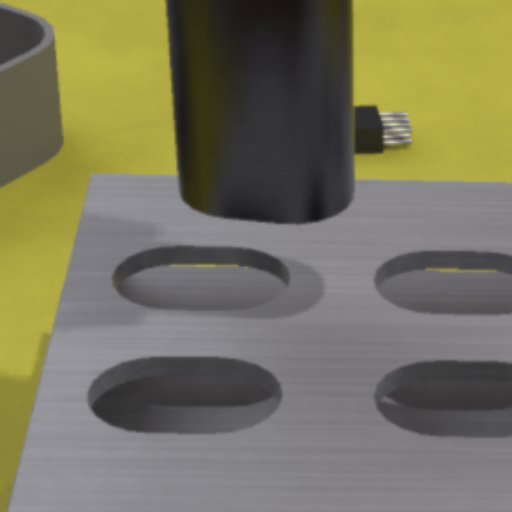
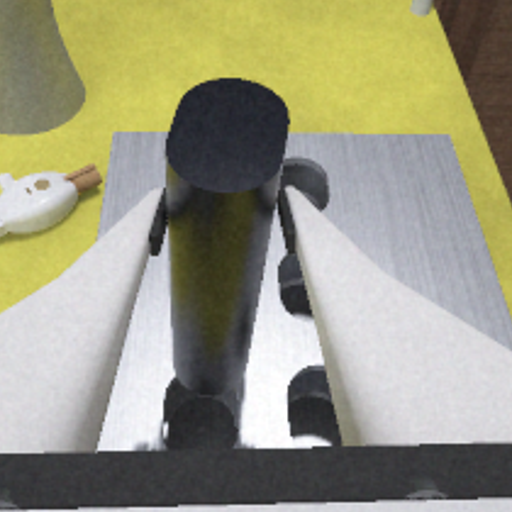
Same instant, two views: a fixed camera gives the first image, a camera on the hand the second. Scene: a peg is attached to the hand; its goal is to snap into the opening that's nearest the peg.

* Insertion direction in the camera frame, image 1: [-0.05, 0.82, 0.57]

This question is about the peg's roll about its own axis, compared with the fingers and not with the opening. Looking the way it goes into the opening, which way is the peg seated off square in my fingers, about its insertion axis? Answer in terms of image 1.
Clockwise

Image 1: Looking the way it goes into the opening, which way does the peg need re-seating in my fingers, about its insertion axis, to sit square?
Counterclockwise
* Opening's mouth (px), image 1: (201, 277)
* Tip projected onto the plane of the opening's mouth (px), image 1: (268, 289)
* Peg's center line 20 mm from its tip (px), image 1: (263, 98)
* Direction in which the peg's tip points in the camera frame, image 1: [-0.04, 0.79, 0.61]
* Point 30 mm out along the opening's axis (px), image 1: (196, 145)
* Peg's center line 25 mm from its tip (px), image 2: (216, 307)
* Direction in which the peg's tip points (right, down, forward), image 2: [-0.07, 0.62, 0.78]
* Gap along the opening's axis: 23 mm
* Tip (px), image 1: (266, 190)

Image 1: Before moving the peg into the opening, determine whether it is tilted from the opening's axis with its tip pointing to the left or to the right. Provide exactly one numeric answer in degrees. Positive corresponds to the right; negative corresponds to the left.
1
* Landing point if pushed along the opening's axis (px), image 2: (213, 375)
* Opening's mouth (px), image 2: (200, 413)
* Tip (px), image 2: (213, 345)
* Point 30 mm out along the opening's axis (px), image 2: (199, 375)

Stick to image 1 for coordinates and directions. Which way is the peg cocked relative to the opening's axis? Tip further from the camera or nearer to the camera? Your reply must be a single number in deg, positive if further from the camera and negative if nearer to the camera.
2

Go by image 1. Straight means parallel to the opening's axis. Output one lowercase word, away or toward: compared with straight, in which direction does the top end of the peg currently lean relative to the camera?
toward

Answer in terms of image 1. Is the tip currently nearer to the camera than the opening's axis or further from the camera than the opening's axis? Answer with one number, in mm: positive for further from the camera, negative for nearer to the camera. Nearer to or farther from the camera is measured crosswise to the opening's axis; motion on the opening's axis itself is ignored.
-5

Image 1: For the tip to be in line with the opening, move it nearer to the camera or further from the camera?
Further

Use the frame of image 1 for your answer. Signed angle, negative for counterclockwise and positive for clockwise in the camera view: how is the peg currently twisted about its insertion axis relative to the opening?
10°

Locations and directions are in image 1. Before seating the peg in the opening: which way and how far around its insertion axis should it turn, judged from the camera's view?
counterclockwise 10°

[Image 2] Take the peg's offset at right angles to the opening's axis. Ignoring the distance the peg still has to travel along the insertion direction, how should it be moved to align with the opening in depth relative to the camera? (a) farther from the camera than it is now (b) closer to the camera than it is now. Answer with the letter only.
b

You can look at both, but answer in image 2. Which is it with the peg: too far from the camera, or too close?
Too far from the camera, 14 mm.

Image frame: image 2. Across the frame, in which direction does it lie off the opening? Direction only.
right

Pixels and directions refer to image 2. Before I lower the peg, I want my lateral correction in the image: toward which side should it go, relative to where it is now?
The left.
